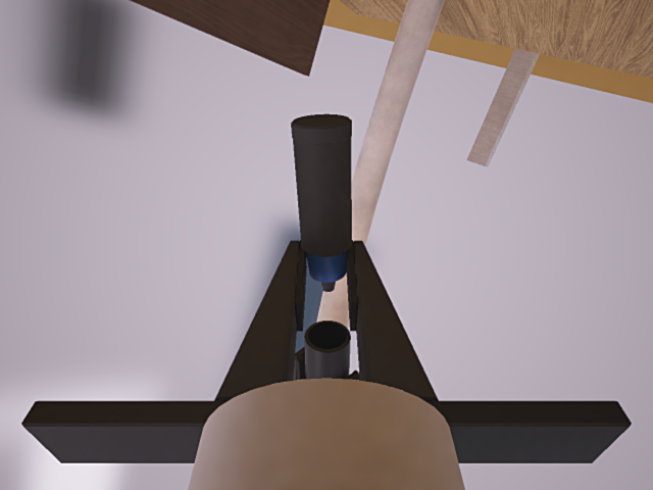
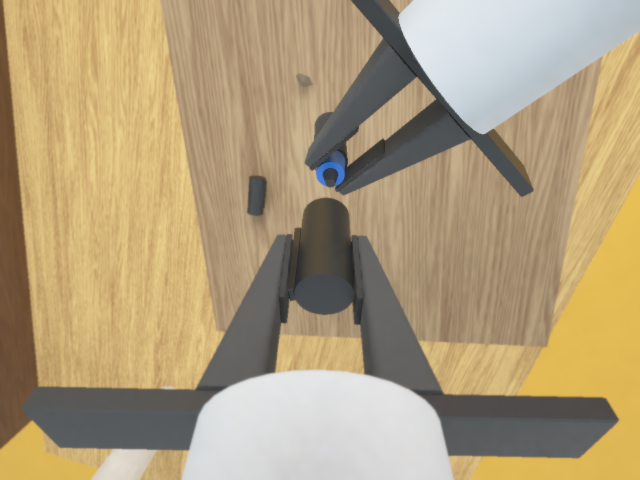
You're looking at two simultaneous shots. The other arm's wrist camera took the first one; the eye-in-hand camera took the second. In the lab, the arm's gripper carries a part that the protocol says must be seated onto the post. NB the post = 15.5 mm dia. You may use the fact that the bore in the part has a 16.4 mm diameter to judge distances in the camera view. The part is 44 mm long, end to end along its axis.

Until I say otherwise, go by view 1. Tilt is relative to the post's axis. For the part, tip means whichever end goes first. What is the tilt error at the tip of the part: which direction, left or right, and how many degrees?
Right, 2°
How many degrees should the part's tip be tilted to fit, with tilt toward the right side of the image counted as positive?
-2°
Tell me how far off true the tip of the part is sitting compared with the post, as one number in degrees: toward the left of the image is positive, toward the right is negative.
-2°
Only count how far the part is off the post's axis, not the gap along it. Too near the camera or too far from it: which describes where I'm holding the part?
Too far from it.
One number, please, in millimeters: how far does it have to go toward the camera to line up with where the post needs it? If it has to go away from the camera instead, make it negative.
+2 mm
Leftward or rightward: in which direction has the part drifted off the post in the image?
Leftward
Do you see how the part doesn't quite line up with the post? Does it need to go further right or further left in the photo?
It needs to go further right.
